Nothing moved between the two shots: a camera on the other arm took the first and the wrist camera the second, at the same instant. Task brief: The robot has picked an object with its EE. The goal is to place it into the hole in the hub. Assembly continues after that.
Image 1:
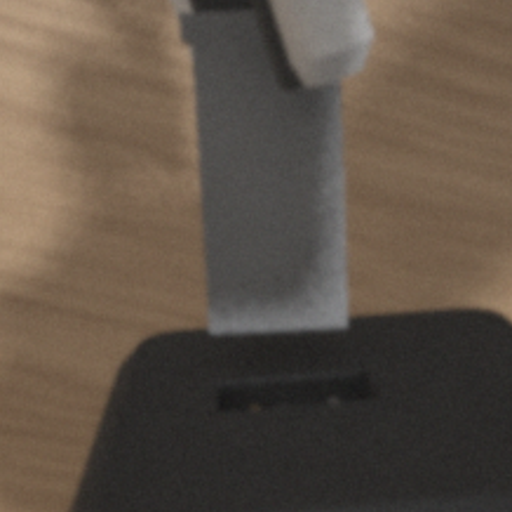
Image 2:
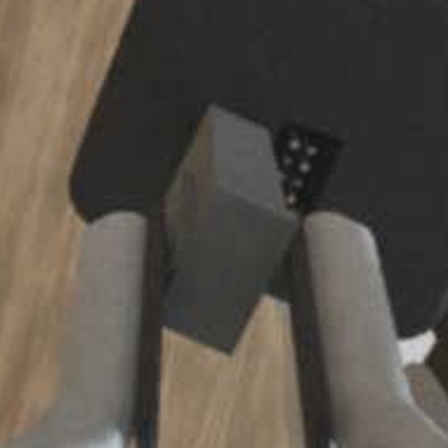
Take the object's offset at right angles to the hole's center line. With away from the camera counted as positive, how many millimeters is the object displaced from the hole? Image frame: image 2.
-4 mm
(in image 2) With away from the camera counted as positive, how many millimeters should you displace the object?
4 mm
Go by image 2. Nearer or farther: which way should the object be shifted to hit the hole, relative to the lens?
Farther
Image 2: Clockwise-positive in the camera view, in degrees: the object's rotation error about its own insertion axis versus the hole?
4°
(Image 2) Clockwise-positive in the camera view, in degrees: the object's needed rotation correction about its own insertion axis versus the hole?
-4°
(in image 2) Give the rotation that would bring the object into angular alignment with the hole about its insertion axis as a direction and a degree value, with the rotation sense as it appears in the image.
anticlockwise 4 deg
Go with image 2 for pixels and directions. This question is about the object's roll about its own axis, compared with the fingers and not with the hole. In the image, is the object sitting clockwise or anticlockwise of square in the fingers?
clockwise
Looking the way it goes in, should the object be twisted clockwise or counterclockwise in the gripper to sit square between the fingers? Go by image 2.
It should be twisted counterclockwise in the gripper.
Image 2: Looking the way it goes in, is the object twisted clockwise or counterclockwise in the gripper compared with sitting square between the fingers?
It's twisted clockwise in the gripper.
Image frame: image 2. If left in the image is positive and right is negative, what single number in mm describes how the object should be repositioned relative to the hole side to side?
-8 mm
